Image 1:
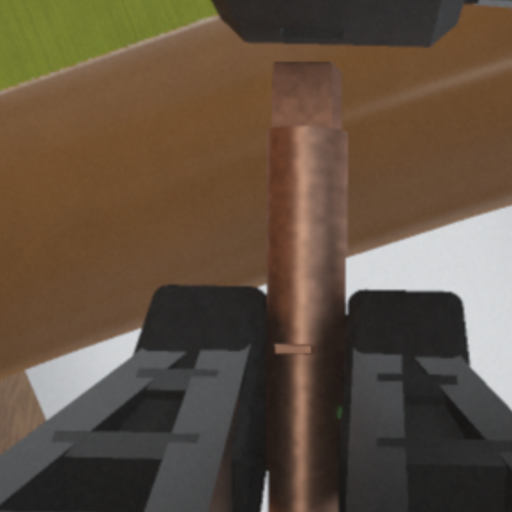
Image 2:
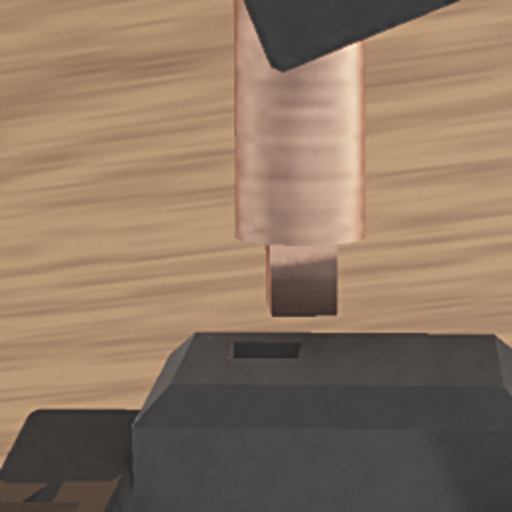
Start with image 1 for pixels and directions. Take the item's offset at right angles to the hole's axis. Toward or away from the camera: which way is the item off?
Toward the camera
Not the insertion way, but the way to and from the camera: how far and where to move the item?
2.5 mm farther from the camera
